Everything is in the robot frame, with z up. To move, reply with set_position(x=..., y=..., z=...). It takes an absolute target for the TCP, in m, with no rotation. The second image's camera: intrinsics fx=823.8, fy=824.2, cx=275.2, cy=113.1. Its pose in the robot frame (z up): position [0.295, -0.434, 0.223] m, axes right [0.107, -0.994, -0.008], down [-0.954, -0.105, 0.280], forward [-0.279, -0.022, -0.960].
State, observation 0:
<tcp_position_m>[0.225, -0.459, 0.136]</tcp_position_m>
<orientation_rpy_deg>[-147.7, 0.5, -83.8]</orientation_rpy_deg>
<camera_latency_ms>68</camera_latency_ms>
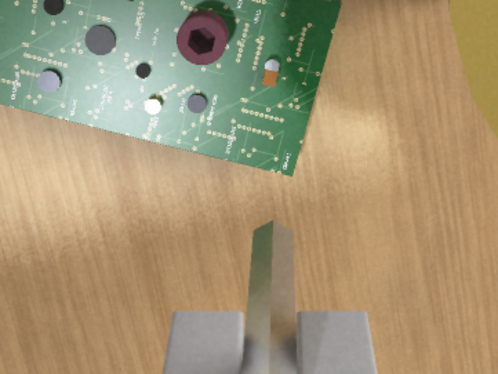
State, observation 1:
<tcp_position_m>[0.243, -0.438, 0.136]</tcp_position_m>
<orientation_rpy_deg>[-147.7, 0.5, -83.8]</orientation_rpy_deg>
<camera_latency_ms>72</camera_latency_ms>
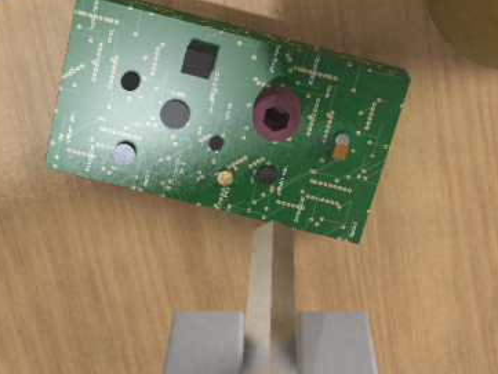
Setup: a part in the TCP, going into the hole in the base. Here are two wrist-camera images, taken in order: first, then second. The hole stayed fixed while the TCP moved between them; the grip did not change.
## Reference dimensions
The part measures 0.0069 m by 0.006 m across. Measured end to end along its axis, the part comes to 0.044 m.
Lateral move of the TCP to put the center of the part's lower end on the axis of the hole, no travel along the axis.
set_position(x=0.236, y=-0.439, z=0.136)

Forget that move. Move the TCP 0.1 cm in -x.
set_position(x=0.242, y=-0.438, z=0.136)
